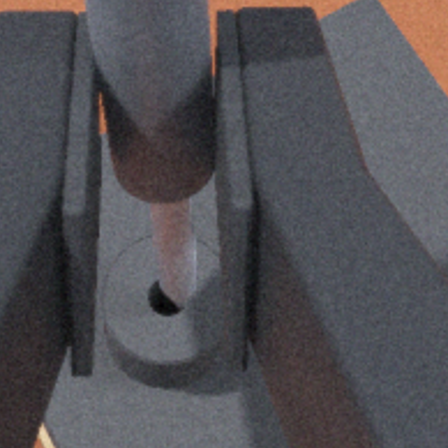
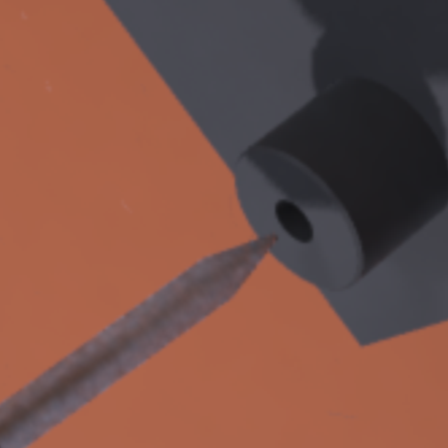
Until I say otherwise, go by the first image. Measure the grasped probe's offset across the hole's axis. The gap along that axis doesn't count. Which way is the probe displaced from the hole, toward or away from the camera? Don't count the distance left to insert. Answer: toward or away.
toward

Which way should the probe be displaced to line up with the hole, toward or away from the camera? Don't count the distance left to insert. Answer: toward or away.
away

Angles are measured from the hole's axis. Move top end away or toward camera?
toward

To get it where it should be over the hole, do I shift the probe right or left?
left

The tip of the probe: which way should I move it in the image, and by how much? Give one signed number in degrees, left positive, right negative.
4°

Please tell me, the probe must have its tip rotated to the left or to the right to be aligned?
To the left.
